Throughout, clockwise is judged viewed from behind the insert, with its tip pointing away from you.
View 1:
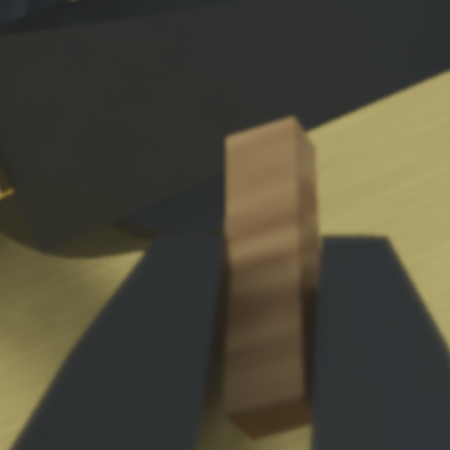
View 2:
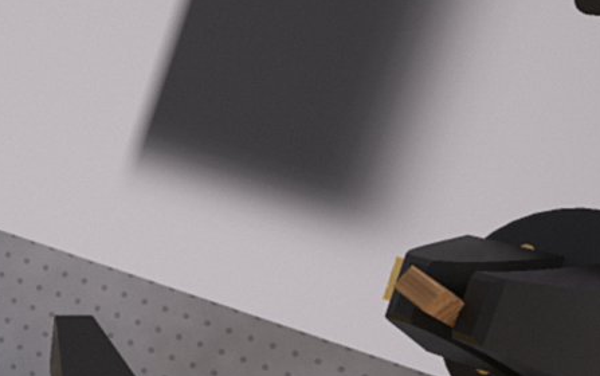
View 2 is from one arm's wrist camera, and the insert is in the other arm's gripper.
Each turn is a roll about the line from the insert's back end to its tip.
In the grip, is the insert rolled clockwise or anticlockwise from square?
Anticlockwise
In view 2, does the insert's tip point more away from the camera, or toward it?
Toward
